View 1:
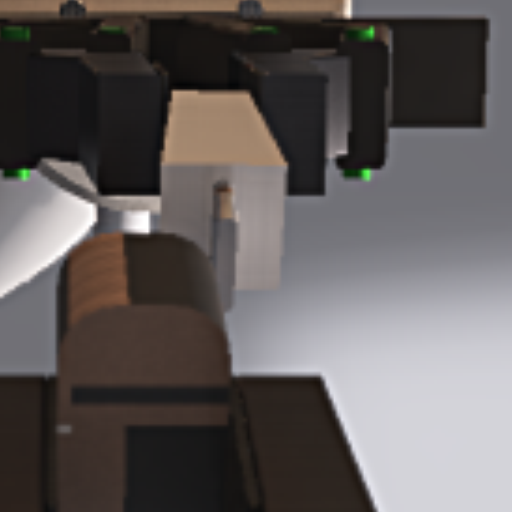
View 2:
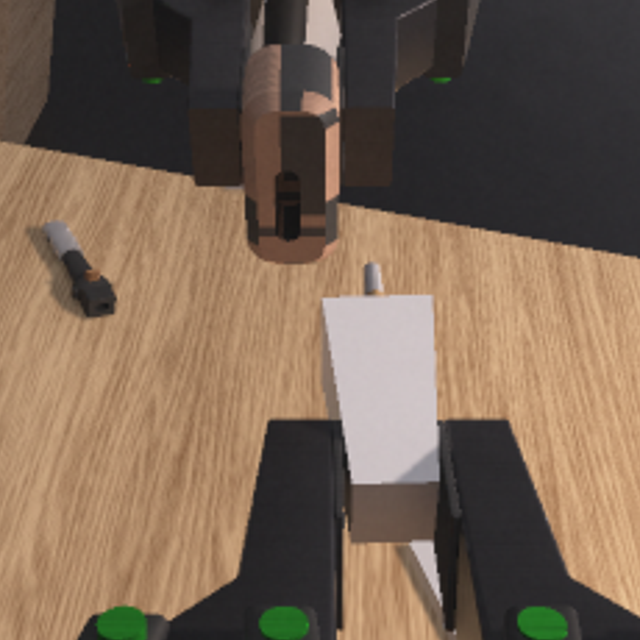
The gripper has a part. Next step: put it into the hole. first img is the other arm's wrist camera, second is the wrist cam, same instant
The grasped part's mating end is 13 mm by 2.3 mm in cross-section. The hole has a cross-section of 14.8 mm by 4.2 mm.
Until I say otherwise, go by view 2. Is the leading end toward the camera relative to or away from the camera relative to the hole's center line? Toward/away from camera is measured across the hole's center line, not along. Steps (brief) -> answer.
Leading end at (370, 294), hole at (287, 206)
Gap along the axis ≈ 24.9 mm
Pushed straight in, it lands at (365, 188)
Its miss has a component of 17.9 px toward the camera
Scale that way ≈ 4.85 px/mm
Offset = 17.9 / 4.85 = 3.7 mm
So: Toward
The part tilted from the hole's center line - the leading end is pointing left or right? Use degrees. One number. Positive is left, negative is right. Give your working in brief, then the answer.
Leading end at (370, 294)
30 mm back along its center line: (388, 457)
If it were straight, that would be at (378, 457)
The difference has a component of 9.3 px right
At about 7.98 px/mm, that's 9.3 / 7.98 = 1.2 mm
Its rear end leans asin(1.2 / 30) = 2° that way, so its leading end points left
So: +2
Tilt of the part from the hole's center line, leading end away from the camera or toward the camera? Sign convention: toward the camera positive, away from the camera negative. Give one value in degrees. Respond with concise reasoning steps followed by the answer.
Leading end at (370, 294)
30 mm back along its center line: (388, 457)
If it were straight, that would be at (378, 457)
The difference has a component of 0.2 px away from the camera
At about 5.16 px/mm, that's 0.2 / 5.16 = 0.0 mm
Its rear end leans asin(0.0 / 30) = 0° that way
So: 0
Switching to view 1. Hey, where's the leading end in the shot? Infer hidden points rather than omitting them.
(226, 265)
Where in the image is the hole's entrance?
(127, 351)
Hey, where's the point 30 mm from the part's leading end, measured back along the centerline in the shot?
(211, 156)
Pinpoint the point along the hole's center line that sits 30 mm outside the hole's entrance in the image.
(116, 216)
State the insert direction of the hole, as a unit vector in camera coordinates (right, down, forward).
[0.00, 0.41, -0.91]
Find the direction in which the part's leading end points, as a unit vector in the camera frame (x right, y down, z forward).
[-0.04, 0.41, -0.91]
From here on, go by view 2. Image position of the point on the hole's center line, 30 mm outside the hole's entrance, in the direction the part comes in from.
(283, 337)
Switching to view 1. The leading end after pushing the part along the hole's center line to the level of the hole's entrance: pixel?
(250, 383)
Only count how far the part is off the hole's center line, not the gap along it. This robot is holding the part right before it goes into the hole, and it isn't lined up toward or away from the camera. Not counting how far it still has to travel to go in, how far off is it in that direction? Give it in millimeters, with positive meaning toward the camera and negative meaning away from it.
-5.8 mm
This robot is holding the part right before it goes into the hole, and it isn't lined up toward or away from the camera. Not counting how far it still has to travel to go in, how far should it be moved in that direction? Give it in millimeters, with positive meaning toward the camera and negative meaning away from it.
+5.8 mm
